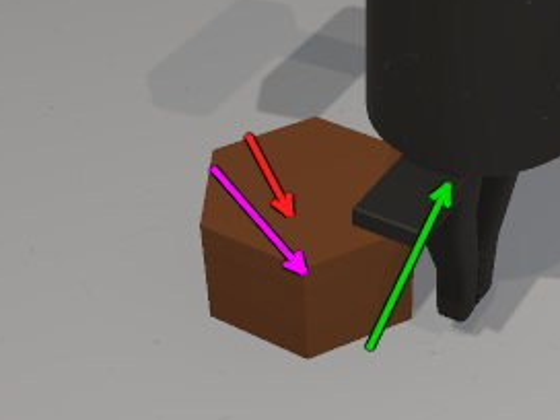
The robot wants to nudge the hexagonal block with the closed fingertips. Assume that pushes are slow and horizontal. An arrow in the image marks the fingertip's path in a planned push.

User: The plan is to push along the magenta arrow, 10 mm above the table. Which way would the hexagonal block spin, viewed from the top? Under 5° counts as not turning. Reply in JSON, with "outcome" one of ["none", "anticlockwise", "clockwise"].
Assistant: {"outcome": "anticlockwise"}
